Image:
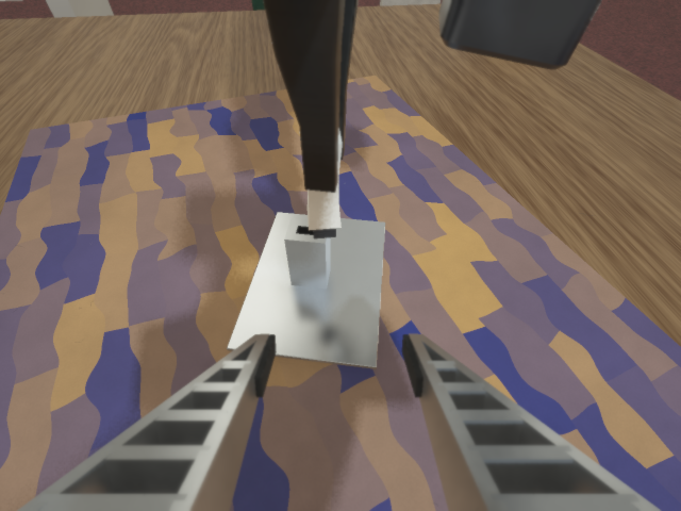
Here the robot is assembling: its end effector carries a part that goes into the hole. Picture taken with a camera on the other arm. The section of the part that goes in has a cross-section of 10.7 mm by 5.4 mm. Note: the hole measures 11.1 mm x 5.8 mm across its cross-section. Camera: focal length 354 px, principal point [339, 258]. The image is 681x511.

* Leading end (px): [324, 234]
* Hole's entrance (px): [307, 230]
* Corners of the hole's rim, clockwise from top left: [297, 225], [319, 227], [317, 235], [295, 233]
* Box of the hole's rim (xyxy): [295, 225, 319, 235]
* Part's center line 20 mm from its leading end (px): [323, 202]
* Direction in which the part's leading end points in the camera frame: [0.00, 0.62, 0.78]
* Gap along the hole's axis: 6.5 mm
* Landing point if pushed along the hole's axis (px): [324, 243]
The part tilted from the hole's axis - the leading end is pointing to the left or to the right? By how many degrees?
Right, 1 degree
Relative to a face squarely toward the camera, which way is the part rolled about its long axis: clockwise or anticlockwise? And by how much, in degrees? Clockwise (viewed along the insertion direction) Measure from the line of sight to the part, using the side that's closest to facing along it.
Anticlockwise, 3 degrees
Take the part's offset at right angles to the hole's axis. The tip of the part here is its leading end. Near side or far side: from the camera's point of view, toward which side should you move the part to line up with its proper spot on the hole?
Far side
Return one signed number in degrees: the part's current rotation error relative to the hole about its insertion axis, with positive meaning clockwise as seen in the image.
-14
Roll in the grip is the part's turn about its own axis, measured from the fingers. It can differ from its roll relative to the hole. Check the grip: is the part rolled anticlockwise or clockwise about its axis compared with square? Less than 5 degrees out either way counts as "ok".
Anticlockwise
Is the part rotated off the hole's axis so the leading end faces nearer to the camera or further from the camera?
Further
